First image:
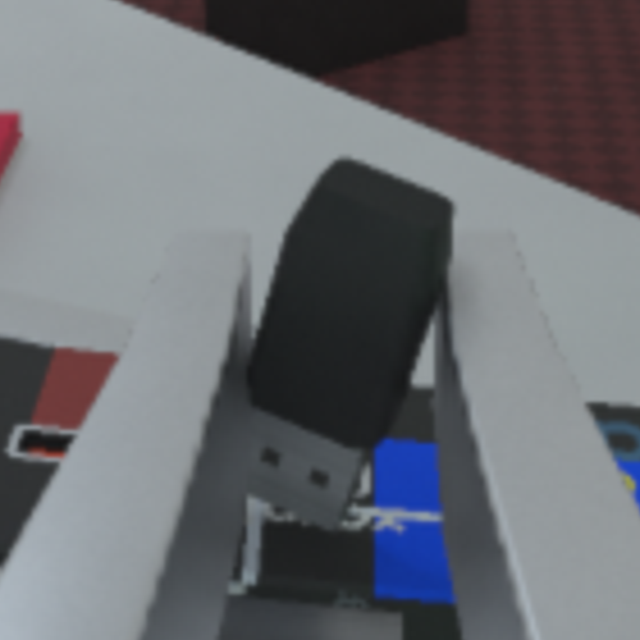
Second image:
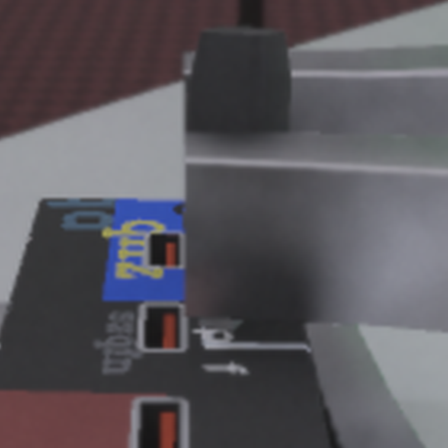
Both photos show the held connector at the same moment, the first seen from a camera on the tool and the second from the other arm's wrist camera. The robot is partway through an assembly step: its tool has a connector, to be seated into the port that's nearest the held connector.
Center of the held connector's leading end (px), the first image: (289, 500)
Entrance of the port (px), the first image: (304, 473)
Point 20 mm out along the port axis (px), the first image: (325, 312)
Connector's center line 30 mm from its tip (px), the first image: (367, 252)
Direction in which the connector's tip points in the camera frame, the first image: [-0.25, 0.87, 0.42]
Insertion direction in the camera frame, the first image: [-0.10, 0.91, 0.41]
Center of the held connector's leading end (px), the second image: (229, 317)
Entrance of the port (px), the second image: (162, 326)
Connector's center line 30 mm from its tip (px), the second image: (241, 83)
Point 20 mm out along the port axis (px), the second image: (164, 182)
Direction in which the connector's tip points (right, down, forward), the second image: [-0.03, 0.96, 0.28]
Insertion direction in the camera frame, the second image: [-0.01, 0.91, 0.42]
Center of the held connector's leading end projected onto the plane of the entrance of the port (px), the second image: (228, 333)
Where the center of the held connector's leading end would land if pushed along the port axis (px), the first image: (286, 518)
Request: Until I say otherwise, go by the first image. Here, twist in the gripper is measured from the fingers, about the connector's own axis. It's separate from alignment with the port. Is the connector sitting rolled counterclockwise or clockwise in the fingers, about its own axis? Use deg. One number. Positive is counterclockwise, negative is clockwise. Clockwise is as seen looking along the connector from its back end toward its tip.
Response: -20
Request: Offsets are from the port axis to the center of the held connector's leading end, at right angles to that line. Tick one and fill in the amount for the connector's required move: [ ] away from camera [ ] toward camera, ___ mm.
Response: Away from camera, 9 mm
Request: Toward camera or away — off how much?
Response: 9 mm toward the camera.
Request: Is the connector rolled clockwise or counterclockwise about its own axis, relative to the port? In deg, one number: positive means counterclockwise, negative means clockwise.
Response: -19
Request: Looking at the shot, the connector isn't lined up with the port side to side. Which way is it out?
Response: Left
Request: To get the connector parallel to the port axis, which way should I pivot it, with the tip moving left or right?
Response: Right
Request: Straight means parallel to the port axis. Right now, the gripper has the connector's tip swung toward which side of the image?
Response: Left
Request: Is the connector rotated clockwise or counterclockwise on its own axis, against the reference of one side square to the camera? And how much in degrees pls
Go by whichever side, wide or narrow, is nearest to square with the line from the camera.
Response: Clockwise, 11°
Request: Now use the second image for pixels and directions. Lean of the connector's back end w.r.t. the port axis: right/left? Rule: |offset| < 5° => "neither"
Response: neither
